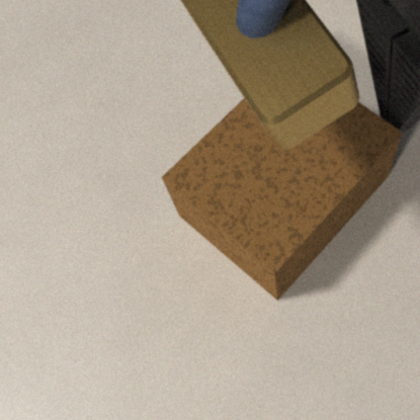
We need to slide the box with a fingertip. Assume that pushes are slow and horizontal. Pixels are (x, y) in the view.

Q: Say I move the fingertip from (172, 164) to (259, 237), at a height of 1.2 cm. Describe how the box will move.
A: It slides, and turns counterclockwise by about 45° (seen from above).
